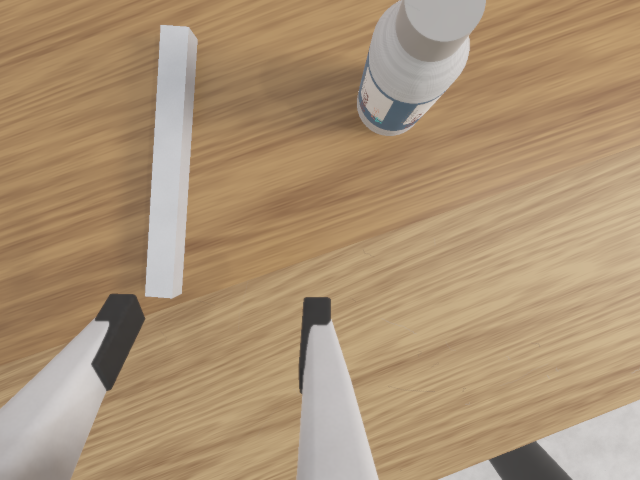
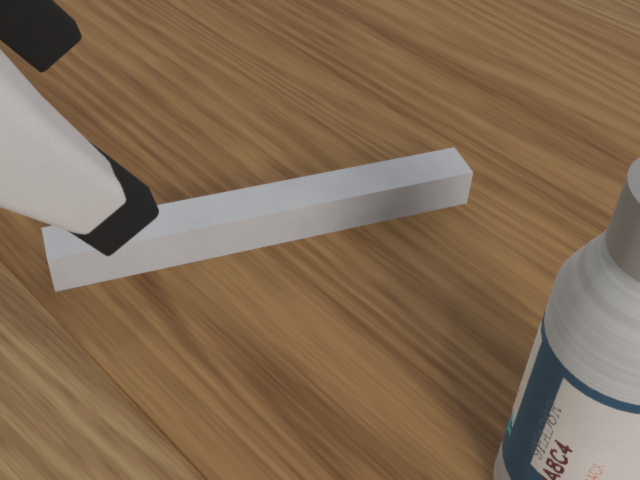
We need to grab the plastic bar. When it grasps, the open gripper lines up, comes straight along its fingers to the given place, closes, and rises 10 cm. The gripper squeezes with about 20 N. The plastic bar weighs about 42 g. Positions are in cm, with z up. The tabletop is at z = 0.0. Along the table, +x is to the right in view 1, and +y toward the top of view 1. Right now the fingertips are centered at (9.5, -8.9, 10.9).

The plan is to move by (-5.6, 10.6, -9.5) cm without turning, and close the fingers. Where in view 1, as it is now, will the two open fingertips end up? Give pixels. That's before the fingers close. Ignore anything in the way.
(120, 103) and (221, 104)

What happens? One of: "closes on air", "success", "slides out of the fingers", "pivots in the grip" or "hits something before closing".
success

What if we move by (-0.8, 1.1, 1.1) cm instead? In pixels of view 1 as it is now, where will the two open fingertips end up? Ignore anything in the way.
(104, 284) and (279, 286)

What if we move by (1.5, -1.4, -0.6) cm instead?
(187, 338) and (343, 341)

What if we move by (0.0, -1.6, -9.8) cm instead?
(214, 298) and (312, 300)

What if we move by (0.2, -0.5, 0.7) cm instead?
(136, 323) and (306, 326)

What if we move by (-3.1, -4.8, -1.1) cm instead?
(83, 412) and (232, 415)

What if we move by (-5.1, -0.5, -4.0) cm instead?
(77, 298) and (204, 300)

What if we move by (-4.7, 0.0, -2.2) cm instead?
(60, 295) and (201, 298)
